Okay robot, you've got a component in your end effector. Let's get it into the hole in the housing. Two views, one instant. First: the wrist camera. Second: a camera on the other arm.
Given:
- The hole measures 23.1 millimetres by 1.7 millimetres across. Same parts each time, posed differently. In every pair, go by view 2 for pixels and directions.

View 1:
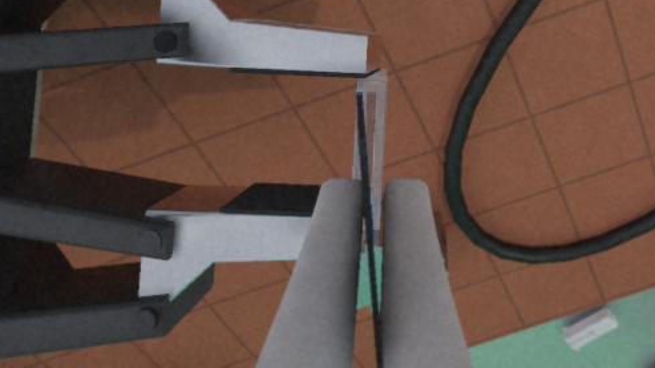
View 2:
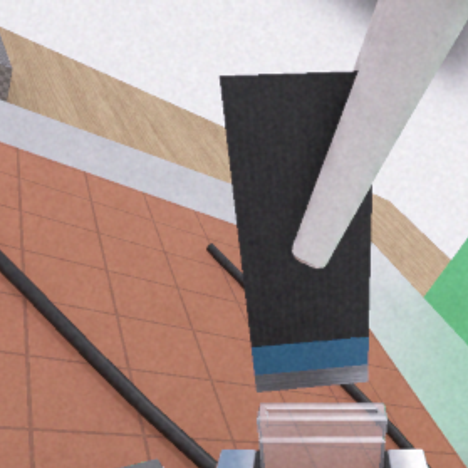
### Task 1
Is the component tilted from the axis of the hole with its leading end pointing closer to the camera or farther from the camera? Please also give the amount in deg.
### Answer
Closer, 2 degrees

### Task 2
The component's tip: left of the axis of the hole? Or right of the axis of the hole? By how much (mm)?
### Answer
Left, 2 mm

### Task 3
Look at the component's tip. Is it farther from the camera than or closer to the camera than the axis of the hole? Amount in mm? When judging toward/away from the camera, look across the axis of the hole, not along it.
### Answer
Closer, 1 mm

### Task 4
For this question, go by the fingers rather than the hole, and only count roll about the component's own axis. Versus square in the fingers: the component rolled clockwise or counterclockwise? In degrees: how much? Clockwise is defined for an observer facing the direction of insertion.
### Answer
Counterclockwise, 8 degrees

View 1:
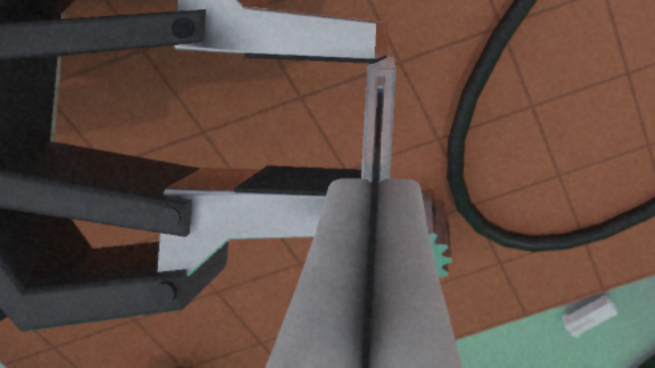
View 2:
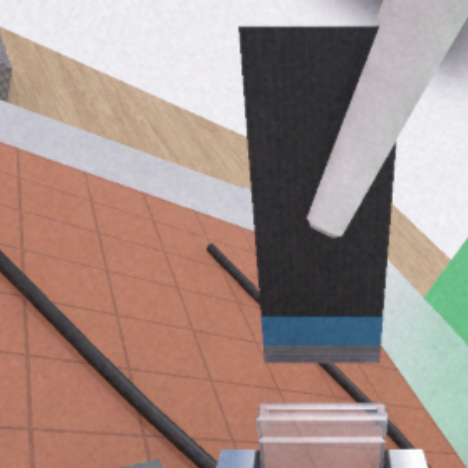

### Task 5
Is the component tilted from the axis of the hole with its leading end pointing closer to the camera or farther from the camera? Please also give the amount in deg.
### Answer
0 degrees

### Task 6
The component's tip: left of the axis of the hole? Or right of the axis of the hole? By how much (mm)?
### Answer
0 mm

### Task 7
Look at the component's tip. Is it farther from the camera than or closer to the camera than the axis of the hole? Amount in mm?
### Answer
0 mm

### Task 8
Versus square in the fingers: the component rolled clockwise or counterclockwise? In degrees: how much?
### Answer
0 degrees
